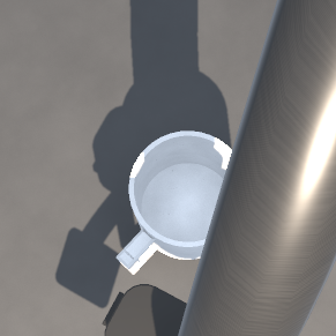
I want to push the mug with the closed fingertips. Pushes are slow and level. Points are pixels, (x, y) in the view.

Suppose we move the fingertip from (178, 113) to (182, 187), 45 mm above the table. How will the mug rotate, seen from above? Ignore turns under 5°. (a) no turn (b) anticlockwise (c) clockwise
a
